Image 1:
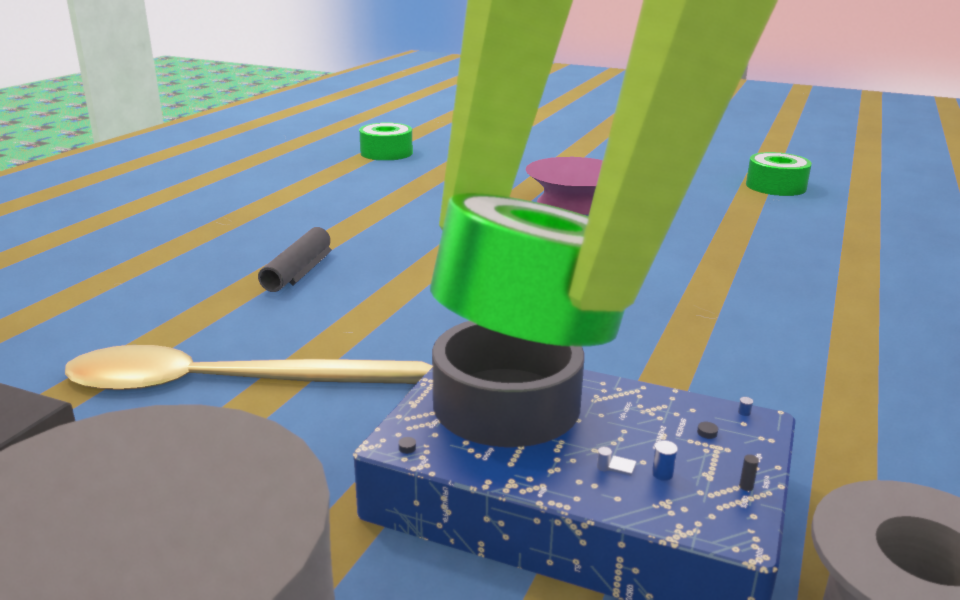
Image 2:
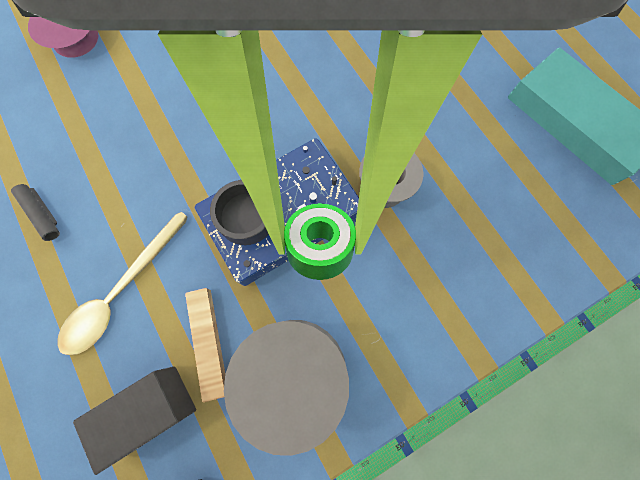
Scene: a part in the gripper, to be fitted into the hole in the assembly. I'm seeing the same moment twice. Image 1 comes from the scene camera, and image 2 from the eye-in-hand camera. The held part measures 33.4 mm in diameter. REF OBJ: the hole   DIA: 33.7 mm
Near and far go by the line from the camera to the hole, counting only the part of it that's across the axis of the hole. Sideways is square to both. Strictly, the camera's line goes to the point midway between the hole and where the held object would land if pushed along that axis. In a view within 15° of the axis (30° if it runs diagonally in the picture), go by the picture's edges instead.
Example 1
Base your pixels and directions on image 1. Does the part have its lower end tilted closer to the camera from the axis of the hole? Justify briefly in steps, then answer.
If it were straight, the part would be seen about 64° from end-on
It's seen about 74° from end-on
Its rear end leans 74 - 64 = 10° farther from the camera, so its lower end points closer to the camera
So: yes
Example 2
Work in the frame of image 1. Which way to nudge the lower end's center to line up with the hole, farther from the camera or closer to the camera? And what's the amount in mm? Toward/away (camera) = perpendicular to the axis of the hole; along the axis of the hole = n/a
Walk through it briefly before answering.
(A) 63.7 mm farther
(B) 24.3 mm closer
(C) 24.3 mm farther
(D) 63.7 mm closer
Image 1: lower end at (523, 307), hole at (508, 349)
Image 2: lower end at (319, 249), hole at (241, 208)
Let g be the gap along the axis, d the offset away from image 1's camera, and s the offset to the right in image 1
s ≈ 3.0 mm
In image 1 it looks 7.4 mm out along the axis: 0.87 g + 0.49 d = 7.4
In image 2 it looks -36.8 mm out along the axis: 0.4 g + 0.87 d + 0.28 s = -36.8
Solving: g = 44.4 mm, d = -63.7 mm
So: A
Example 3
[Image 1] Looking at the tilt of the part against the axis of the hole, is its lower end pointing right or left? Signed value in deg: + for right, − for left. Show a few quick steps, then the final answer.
Lower end at (523, 307)
10 mm back along its center line: (538, 252)
If it were straight, that would be at (526, 254)
The difference has a component of 12.1 px right
At about 5.92 px/mm, that's 12.1 / 5.92 = 2.0 mm
Its rear end leans asin(2.0 / 10) = 12° that way, so its lower end points left
So: -12
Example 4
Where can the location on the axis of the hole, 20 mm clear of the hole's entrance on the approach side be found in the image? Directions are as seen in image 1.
(510, 281)
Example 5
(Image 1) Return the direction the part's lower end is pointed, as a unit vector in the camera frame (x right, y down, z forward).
[-0.23, 0.93, 0.28]
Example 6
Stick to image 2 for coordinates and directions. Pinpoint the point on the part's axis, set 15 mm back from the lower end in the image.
(320, 233)
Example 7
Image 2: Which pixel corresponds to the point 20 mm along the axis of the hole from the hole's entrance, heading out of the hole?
(233, 197)
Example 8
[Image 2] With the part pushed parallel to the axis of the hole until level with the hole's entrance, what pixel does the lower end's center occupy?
(319, 265)
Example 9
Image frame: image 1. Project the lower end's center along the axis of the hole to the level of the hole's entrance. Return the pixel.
(515, 506)
